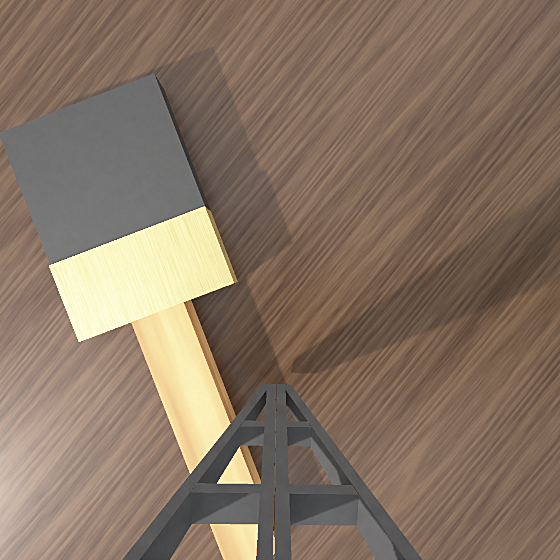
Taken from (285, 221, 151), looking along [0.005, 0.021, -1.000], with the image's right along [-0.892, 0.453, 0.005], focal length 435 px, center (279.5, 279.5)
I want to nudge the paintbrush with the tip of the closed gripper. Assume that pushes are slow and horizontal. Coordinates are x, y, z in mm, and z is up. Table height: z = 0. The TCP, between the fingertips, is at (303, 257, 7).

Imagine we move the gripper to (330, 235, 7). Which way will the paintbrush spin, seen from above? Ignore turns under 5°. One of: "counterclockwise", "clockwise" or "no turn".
clockwise

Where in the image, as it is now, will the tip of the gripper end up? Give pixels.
(174, 368)
